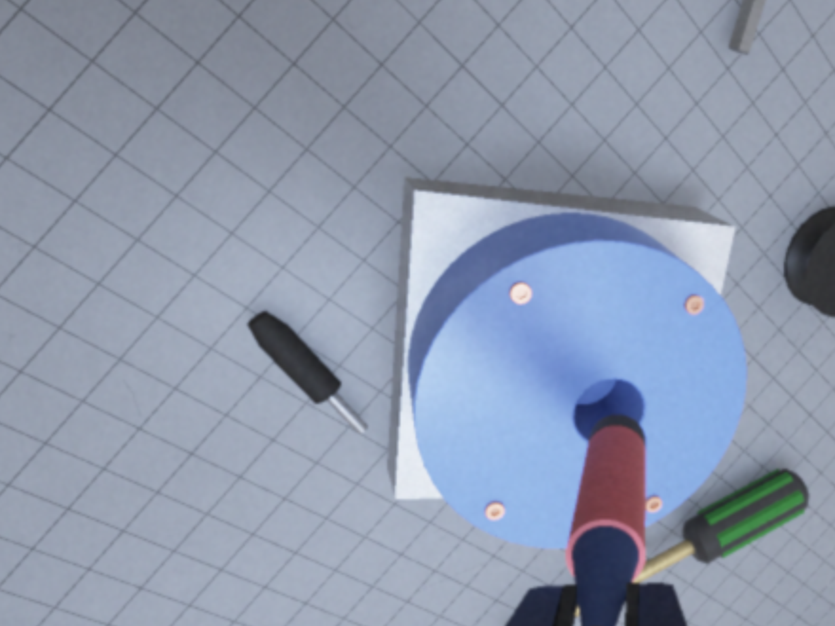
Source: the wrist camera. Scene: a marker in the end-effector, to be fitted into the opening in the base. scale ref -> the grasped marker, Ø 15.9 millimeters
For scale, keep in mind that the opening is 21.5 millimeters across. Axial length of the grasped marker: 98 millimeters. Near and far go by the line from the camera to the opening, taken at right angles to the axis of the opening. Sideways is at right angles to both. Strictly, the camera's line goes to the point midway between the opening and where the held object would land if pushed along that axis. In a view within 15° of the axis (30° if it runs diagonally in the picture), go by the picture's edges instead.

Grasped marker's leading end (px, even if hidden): [617, 440]
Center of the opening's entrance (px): [609, 412]
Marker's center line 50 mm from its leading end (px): [608, 525]
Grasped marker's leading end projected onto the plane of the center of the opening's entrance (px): [604, 418]
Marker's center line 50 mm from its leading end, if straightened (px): [682, 548]
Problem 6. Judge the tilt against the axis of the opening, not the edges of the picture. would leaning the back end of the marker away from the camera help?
yes
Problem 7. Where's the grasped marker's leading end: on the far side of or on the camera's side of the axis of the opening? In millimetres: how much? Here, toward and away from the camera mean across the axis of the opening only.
Far side, 1 mm
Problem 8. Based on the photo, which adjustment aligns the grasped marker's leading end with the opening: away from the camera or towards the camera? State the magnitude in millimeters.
Towards, 1 mm
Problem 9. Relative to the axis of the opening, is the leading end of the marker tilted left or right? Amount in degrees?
Right, 13 degrees
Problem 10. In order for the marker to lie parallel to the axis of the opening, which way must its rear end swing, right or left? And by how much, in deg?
Right, 13 degrees
